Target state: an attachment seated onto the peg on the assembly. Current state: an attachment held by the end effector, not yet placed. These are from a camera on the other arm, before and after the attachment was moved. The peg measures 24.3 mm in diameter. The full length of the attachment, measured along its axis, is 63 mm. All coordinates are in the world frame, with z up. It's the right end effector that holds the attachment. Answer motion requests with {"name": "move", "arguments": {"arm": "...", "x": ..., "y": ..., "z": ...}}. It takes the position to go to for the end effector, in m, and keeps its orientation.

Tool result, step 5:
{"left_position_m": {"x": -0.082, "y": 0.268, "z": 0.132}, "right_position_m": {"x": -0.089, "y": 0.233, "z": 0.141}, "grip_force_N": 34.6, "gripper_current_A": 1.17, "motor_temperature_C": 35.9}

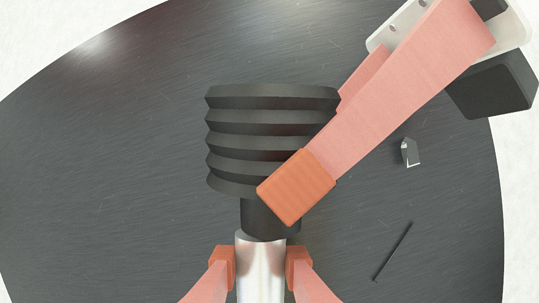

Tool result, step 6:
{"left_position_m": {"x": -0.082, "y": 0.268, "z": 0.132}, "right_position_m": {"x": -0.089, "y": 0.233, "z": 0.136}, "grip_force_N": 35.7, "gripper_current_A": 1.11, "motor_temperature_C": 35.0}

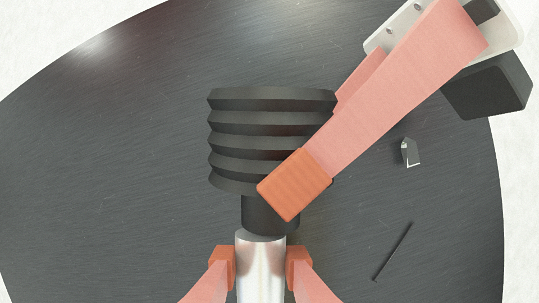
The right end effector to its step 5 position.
{"name": "move", "arguments": {"arm": "right", "x": -0.089, "y": 0.233, "z": 0.141}}
